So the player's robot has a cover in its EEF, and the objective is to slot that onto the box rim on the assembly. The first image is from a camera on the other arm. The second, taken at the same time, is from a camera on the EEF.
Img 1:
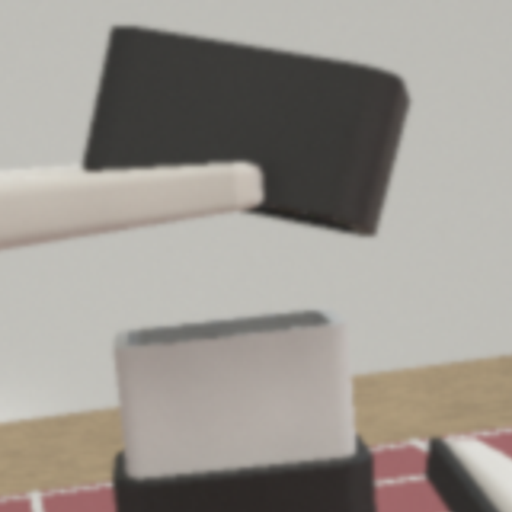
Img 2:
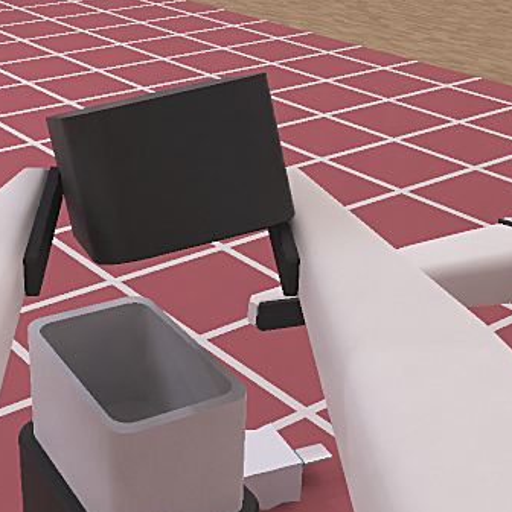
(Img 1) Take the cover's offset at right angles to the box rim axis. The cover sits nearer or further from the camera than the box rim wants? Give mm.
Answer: Nearer, 8.5 mm.

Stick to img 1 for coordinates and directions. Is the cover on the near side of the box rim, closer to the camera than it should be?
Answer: Yes

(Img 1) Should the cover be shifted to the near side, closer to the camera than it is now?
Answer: No

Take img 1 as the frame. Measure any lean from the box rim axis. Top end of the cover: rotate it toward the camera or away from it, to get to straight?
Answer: Toward

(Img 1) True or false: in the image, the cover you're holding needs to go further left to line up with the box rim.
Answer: True

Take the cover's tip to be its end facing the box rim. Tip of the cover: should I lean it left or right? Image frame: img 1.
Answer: Right.
